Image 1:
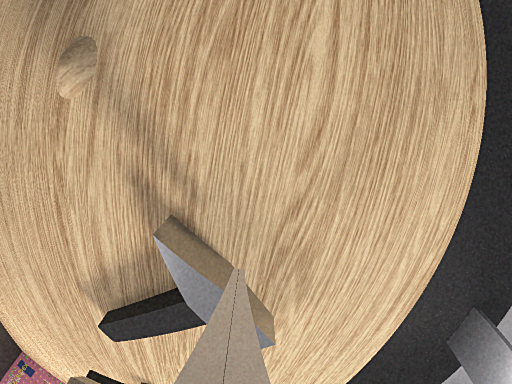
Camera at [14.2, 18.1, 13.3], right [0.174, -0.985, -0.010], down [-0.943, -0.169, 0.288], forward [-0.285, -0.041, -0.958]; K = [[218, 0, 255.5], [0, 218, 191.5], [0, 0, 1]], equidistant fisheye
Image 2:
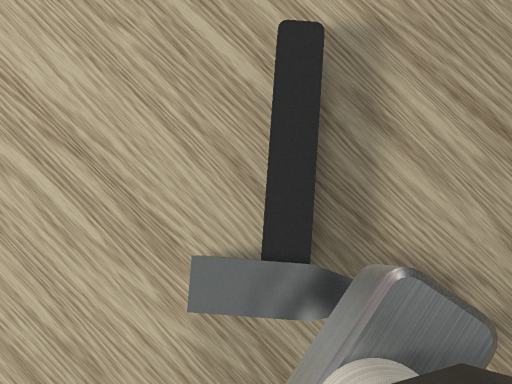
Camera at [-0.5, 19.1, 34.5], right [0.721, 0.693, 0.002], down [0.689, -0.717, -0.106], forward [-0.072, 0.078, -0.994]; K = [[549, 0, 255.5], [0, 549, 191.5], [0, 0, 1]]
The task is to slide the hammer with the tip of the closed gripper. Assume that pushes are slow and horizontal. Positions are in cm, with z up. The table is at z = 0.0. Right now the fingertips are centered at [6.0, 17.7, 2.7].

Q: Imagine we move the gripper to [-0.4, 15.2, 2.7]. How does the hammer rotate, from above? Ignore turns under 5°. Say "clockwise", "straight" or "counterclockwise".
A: clockwise

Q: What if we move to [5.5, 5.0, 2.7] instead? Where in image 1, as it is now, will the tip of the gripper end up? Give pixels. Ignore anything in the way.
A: [402, 286]

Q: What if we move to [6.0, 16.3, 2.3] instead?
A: [263, 271]
